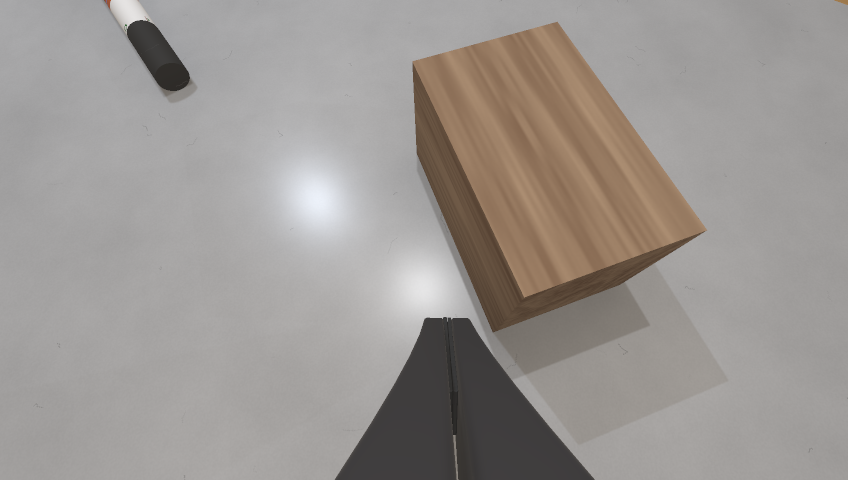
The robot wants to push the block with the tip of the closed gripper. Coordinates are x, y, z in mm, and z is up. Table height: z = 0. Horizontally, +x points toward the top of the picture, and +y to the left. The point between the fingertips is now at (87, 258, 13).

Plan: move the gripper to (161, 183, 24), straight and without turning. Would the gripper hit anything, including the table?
Yes.

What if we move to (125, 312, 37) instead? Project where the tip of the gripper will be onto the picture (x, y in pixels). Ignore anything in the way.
(293, 212)

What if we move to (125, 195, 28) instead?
(612, 223)
